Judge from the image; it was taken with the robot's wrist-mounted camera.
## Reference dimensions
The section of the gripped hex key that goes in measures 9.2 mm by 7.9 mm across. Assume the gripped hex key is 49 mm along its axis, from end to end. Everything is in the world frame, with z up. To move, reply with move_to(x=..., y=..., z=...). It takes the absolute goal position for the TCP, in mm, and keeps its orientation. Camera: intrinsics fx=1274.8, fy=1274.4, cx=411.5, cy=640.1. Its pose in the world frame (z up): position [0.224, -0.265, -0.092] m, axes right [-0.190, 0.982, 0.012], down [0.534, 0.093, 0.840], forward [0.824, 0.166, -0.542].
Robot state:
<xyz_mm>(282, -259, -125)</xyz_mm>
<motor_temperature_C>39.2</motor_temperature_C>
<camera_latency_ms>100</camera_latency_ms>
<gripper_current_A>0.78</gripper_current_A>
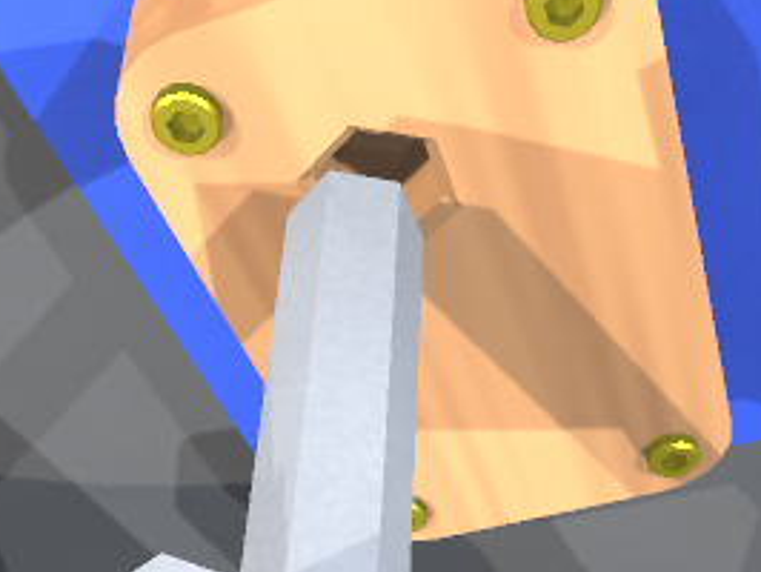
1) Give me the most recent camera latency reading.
100 ms

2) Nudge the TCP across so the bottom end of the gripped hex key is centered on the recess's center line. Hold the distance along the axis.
move_to(x=285, y=-257, z=-125)
